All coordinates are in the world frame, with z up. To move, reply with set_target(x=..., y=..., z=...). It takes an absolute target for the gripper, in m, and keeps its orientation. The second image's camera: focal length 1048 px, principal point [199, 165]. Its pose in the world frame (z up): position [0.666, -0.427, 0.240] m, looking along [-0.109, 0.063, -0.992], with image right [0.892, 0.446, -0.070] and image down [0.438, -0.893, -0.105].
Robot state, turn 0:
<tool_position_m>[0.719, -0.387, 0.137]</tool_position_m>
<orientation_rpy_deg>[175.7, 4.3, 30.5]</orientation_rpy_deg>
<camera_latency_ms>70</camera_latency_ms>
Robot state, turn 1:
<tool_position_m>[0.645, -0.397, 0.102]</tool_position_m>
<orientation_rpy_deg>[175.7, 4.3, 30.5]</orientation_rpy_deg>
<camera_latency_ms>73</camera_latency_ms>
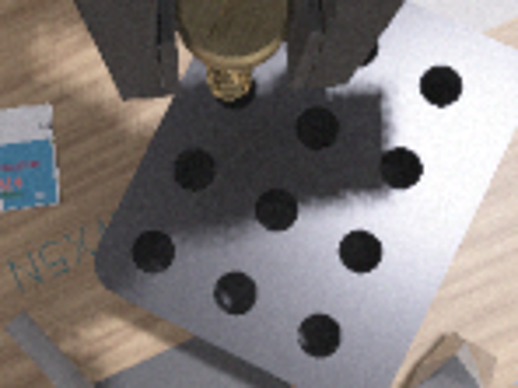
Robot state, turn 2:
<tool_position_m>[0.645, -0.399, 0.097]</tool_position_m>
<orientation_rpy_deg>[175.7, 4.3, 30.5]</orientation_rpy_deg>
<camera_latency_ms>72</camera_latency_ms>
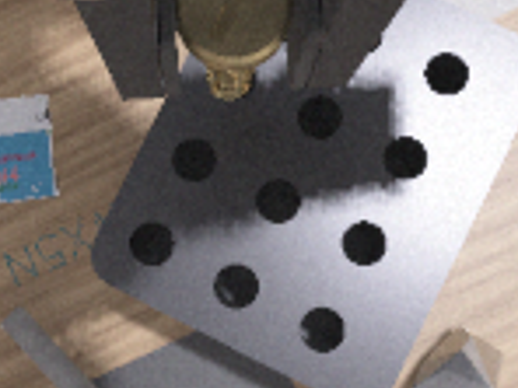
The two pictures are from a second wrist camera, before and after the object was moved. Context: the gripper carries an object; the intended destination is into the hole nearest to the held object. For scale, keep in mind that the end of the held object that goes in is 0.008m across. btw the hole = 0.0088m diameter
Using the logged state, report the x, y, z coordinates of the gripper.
[0.645, -0.399, 0.097]
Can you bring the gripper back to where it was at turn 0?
set_target(x=0.719, y=-0.387, z=0.137)
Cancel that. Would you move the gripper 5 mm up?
set_target(x=0.645, y=-0.399, z=0.102)
